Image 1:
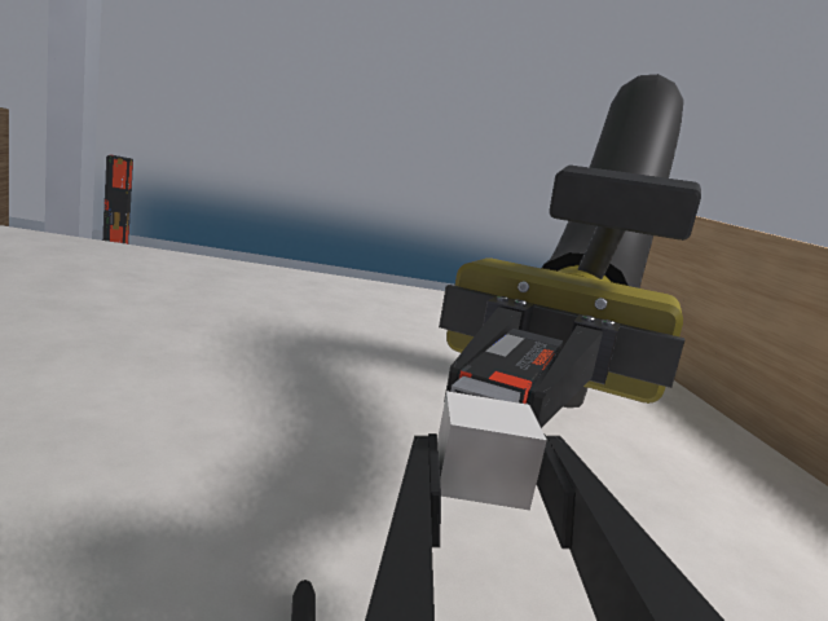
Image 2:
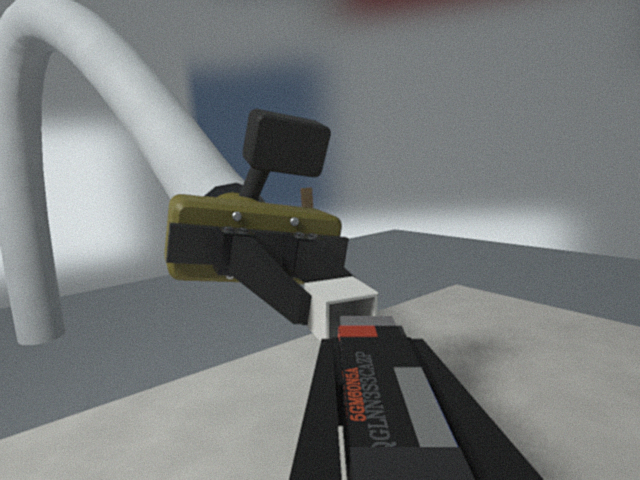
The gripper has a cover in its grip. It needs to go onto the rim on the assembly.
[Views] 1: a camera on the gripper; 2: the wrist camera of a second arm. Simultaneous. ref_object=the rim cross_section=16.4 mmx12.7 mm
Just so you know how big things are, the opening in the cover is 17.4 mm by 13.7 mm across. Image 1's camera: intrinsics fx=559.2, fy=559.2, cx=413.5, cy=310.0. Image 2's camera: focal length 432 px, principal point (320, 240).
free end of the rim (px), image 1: (477, 416)
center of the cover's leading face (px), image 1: (481, 428)
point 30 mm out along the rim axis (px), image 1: (435, 463)
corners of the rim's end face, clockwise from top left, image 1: (451, 385), (512, 403), (502, 448), (443, 429)
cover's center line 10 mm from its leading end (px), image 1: (485, 447)
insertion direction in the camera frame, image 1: [0.40, -0.16, 0.91]
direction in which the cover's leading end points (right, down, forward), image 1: [0.01, -0.21, 0.98]
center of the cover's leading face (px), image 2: (352, 319)
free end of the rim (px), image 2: (365, 334)
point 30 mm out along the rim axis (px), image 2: (357, 302)
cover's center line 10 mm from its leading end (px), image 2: (339, 309)
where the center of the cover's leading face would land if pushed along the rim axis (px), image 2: (354, 330)
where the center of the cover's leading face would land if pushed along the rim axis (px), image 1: (491, 416)

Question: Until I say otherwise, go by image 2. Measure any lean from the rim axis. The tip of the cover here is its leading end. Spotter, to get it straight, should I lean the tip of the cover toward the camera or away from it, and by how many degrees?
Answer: Toward the camera, 6.4°

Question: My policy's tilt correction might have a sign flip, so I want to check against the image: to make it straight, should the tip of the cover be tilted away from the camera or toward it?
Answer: The tip should be tilted toward the camera.

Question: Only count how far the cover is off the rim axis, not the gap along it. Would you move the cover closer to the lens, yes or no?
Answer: No

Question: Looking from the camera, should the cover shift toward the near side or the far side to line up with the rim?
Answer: Far side

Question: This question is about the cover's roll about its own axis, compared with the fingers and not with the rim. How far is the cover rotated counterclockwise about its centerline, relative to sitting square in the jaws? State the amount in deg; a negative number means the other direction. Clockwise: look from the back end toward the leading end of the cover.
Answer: -9.6

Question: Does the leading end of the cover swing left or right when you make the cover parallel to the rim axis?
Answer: left

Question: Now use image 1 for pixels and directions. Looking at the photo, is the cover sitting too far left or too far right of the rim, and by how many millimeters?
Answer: Too far right, 3.9 mm
